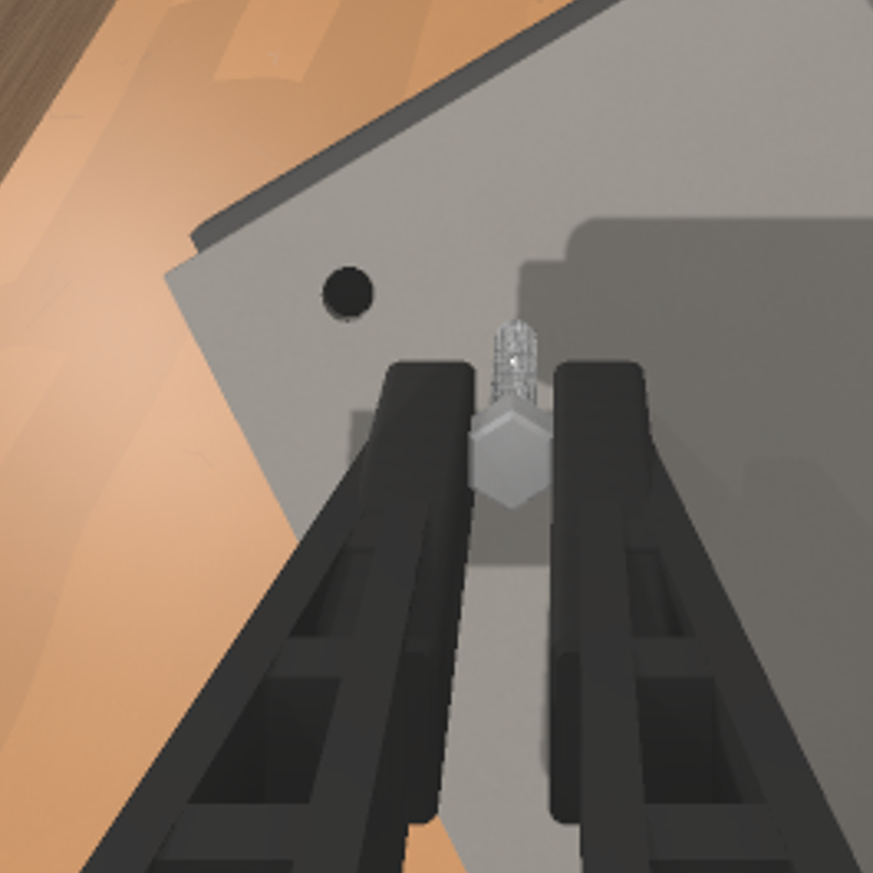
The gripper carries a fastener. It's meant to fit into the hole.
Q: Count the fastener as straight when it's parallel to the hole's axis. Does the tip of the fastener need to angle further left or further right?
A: Further right
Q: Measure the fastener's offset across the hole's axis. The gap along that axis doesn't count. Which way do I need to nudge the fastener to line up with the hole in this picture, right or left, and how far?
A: Left, 16.9 mm
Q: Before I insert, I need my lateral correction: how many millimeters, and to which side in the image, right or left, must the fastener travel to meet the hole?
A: 16.9 mm, left
